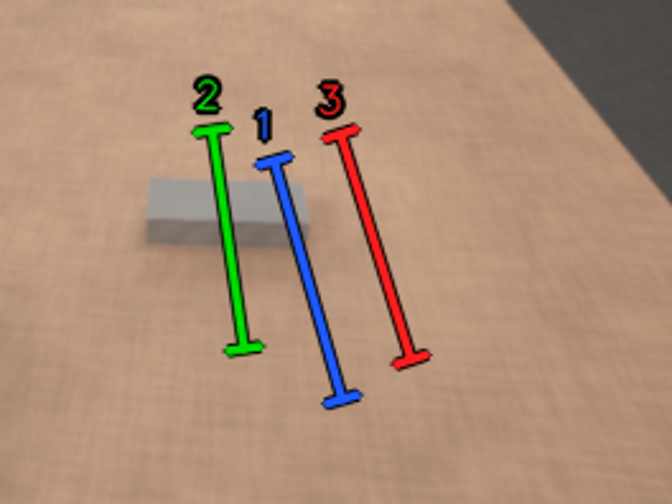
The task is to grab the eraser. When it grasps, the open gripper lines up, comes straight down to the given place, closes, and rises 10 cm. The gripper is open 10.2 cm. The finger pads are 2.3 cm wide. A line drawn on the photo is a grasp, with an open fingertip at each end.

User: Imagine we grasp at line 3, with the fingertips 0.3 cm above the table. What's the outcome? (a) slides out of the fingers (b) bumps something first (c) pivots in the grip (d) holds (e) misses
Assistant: e
